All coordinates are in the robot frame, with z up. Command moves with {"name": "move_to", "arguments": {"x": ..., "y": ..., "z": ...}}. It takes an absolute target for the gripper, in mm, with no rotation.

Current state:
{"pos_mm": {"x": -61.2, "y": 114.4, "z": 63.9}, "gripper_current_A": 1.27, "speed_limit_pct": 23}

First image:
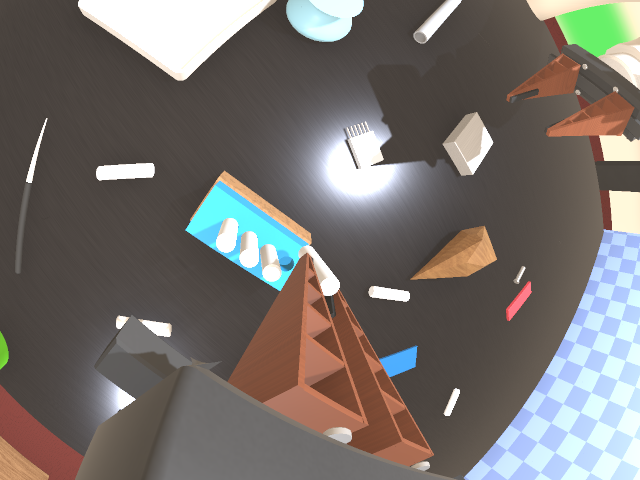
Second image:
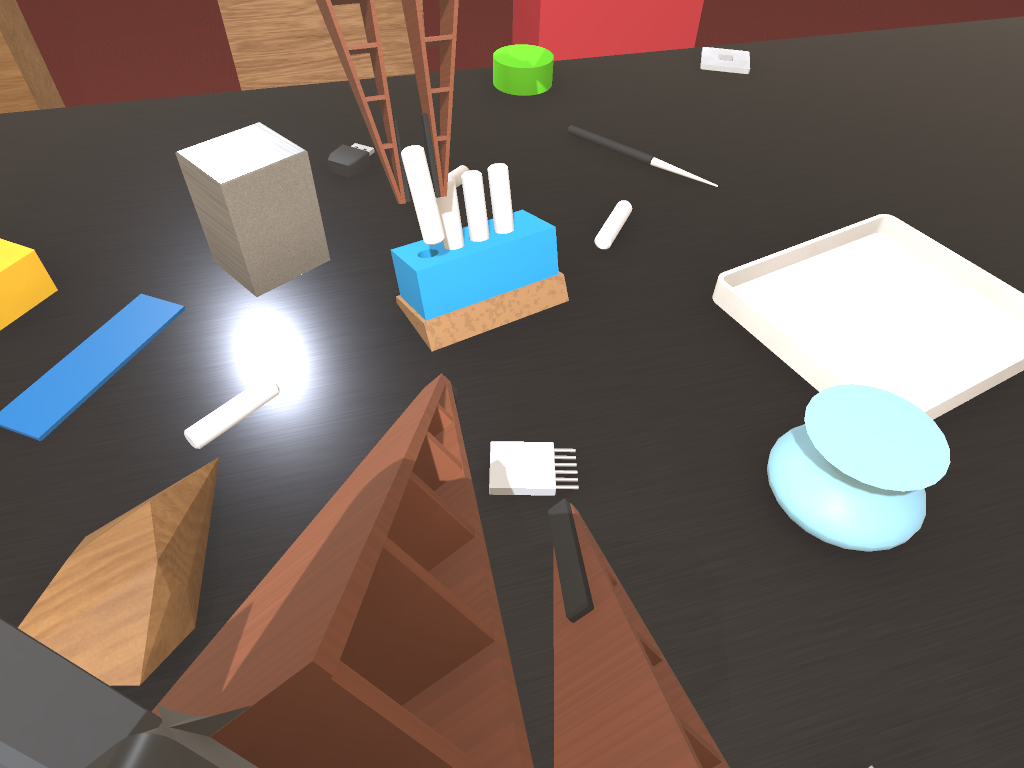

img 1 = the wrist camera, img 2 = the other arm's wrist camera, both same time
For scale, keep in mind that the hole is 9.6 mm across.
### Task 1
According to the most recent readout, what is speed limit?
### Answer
23%
